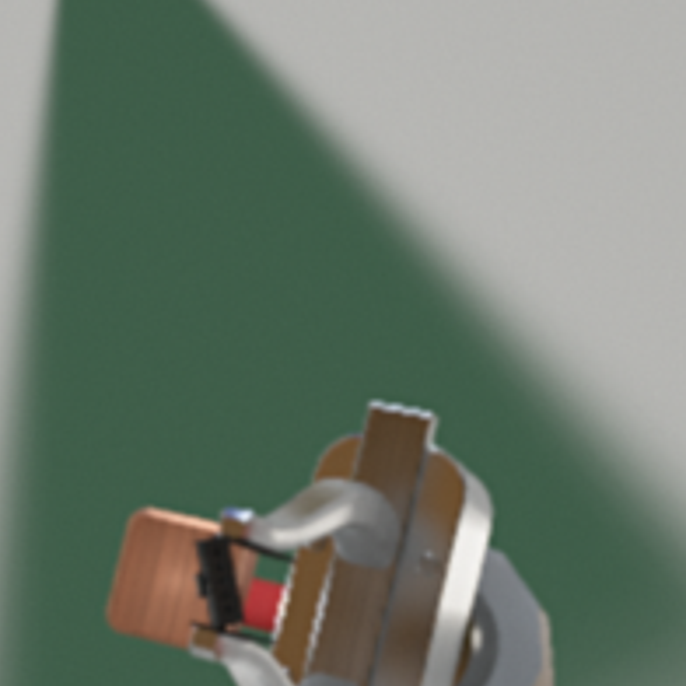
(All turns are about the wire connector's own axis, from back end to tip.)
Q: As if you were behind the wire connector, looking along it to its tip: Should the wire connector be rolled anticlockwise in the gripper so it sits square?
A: Yes
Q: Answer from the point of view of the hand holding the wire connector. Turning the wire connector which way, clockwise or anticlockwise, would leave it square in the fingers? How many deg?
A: Anticlockwise, 25°
